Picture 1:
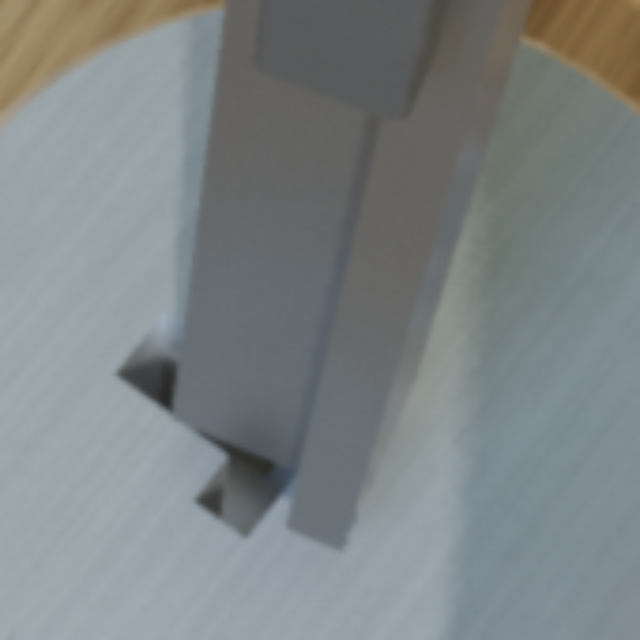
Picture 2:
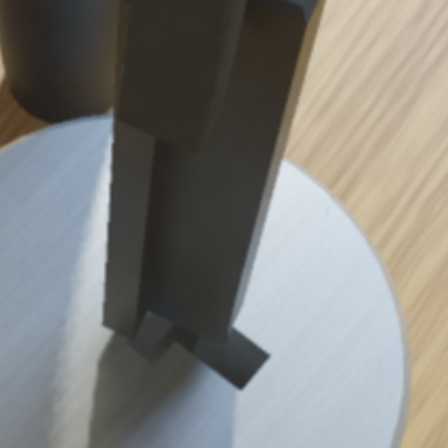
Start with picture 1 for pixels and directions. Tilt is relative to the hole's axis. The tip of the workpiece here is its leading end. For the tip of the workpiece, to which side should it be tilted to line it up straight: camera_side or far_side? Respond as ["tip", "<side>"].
["tip", "far_side"]

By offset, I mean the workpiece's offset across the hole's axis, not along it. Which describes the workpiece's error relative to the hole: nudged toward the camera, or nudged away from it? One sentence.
It's nudged toward the camera.

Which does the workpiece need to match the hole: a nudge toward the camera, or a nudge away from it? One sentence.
It needs a nudge away from the camera.

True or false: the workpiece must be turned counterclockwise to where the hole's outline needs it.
False

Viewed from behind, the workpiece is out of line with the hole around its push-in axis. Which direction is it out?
Counterclockwise

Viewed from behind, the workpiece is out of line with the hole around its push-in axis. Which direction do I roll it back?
Clockwise

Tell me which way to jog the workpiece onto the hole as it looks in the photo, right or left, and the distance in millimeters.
Left, 5.4 millimeters
